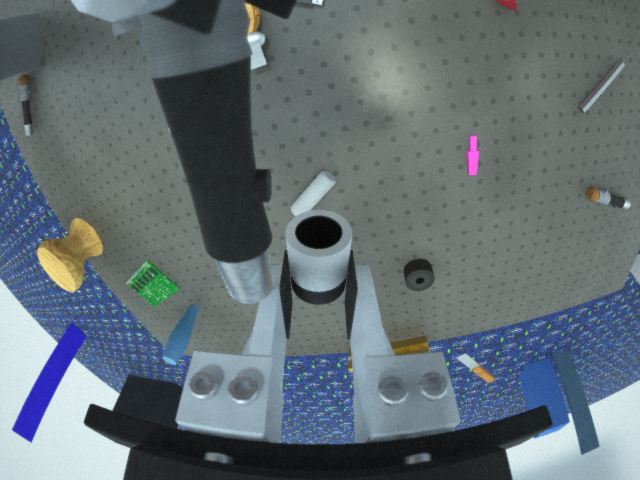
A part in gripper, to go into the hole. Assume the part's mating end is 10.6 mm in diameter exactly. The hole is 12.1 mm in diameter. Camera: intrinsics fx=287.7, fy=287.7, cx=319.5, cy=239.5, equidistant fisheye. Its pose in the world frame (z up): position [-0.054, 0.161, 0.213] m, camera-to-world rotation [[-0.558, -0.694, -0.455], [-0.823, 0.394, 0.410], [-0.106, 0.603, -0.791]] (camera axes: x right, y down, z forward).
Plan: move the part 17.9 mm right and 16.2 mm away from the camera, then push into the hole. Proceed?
Yes. It's already straight, so go ahead.
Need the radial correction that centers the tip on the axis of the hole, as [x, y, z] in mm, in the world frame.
[-4.8, -12.4, -20.2]
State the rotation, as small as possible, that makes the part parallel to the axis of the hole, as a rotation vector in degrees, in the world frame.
[0, 0, 0]
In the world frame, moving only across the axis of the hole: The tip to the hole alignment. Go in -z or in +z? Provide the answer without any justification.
-z
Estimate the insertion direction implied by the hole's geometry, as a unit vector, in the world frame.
[-0.80, 0.57, -0.16]
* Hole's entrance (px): (318, 231)
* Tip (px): (250, 284)
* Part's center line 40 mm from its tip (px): (206, 106)
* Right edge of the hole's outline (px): (340, 228)
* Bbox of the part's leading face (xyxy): [229, 266, 273, 303]
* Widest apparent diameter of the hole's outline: 45 px
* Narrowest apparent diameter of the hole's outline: 32 px
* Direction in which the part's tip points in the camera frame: [-0.01, 0.69, 0.73]
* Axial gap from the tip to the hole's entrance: 2.2 mm
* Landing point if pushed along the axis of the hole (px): (252, 290)
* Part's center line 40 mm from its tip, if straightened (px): (205, 106)
